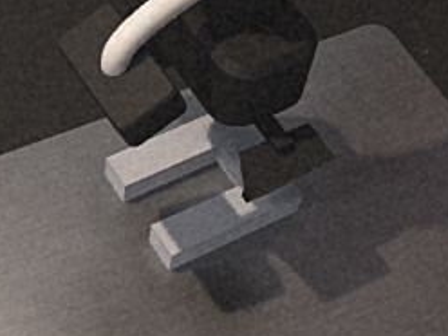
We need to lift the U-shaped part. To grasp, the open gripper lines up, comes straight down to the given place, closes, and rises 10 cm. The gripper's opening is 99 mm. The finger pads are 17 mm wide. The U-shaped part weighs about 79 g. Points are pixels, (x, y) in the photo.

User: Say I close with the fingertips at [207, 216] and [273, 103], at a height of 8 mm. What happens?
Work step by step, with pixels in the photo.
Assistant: Way in: a finger hits the U-shaped part at [220, 221].
Answer: A finger hits the U-shaped part on the way in.
